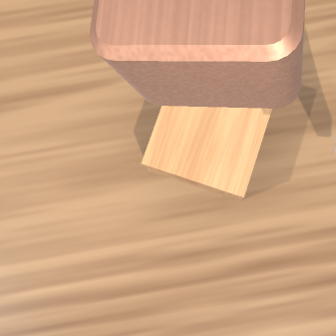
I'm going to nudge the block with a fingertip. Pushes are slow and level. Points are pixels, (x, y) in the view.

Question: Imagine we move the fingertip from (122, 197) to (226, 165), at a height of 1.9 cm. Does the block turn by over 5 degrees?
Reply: Yes.
